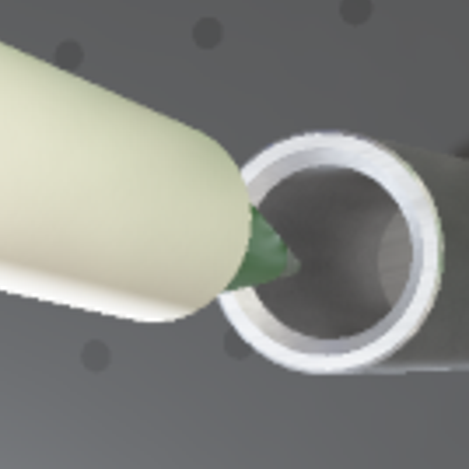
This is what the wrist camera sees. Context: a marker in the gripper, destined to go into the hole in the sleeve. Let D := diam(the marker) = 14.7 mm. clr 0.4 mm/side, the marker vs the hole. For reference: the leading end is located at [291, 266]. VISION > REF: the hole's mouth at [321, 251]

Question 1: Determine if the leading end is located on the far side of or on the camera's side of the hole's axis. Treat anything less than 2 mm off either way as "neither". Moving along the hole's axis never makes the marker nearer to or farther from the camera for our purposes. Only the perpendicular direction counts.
neither

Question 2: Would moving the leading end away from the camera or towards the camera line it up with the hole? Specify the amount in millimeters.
away, 0.2 mm

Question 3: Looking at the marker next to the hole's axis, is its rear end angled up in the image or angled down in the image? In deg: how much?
up, 4°

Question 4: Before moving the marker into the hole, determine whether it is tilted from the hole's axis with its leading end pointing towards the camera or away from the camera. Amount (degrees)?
away, 2°

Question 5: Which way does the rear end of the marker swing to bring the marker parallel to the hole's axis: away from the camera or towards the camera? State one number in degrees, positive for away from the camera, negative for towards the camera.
+2
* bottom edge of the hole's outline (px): [315, 339]
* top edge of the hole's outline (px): [328, 163]
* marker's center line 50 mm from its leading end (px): [64, 191]
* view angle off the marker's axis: 18°
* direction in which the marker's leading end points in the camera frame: [0.46, 0.18, 0.87]
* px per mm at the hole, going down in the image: 11.3

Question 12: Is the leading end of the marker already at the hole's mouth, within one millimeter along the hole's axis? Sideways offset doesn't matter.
no
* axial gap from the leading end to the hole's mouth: 7.8 mm
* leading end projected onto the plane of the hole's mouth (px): [322, 268]
